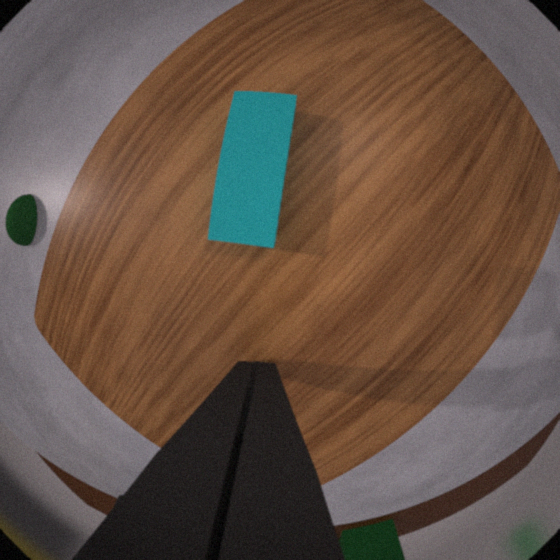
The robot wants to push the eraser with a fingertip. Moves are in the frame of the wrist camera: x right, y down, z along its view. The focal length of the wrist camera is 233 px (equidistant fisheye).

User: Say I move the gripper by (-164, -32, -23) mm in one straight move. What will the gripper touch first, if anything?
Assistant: Nothing

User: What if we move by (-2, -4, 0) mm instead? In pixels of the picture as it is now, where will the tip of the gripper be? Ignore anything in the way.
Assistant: (252, 358)

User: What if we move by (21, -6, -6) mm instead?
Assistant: (307, 359)
